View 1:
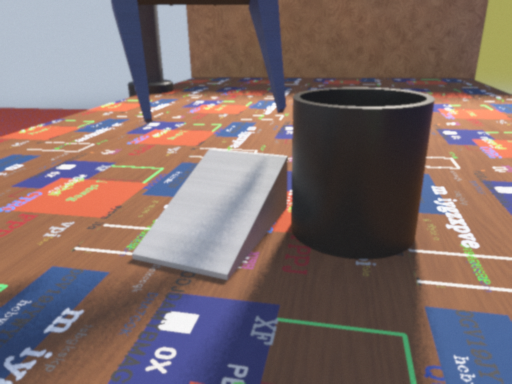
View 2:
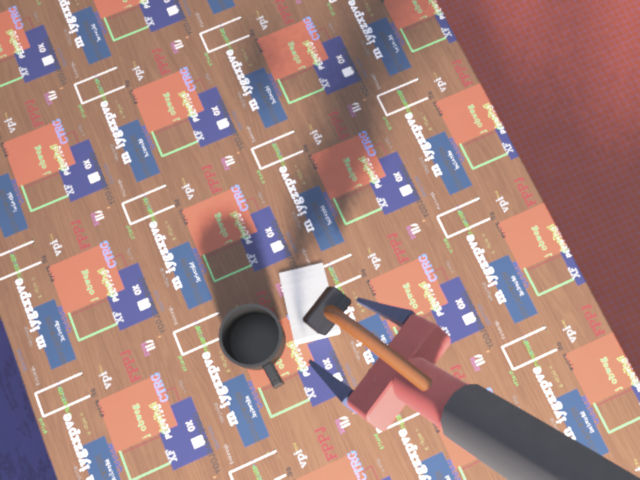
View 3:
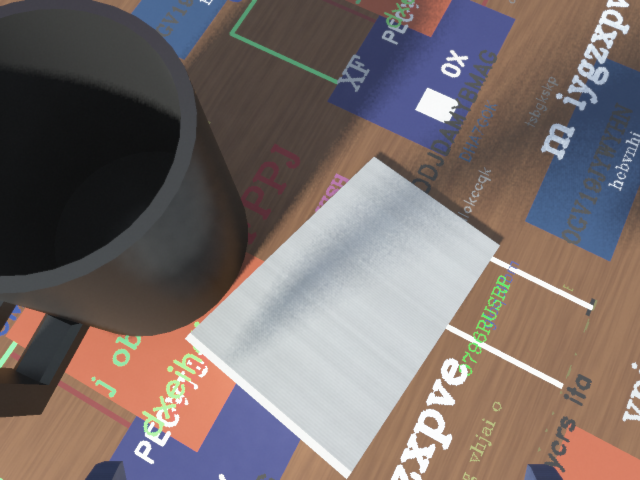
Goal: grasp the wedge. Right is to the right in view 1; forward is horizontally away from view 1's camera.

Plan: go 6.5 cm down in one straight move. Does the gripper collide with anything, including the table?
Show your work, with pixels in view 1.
Path of the gripper's tip: (218, 115) to (222, 206)
Height above the table: 6.0 cm to -0.6 cm
After 5.8 cm, a finger hits the table at (161, 205).
Answer: Yes
